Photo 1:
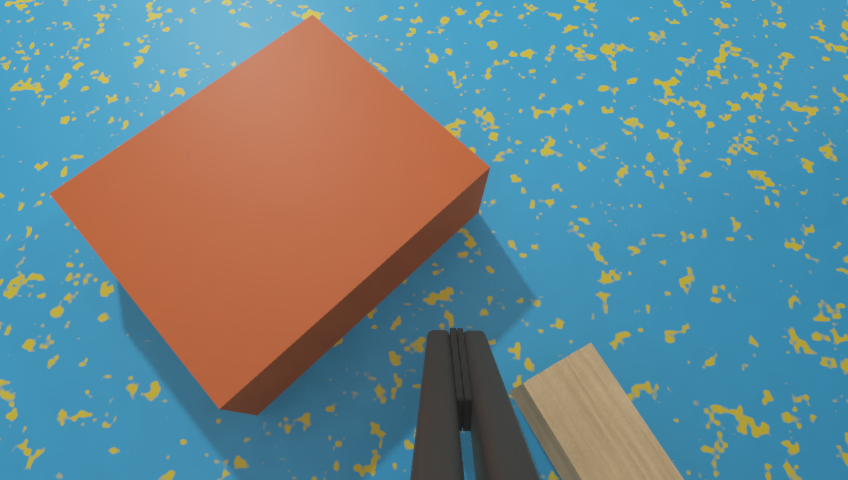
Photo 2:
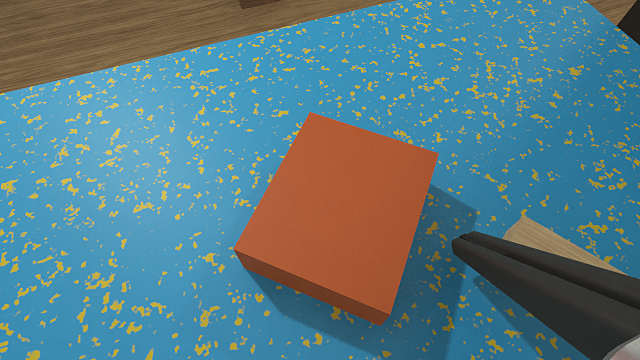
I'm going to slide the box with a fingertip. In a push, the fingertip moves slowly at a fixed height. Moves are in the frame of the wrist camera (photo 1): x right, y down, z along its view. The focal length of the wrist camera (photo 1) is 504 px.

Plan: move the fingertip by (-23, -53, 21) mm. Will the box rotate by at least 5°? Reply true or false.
true

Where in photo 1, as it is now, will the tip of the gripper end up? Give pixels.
(380, 166)

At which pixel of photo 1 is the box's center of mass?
(286, 203)

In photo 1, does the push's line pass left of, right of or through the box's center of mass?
Right of it

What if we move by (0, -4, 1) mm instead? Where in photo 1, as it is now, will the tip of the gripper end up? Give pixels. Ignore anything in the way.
(455, 325)

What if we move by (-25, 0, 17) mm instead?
(371, 331)
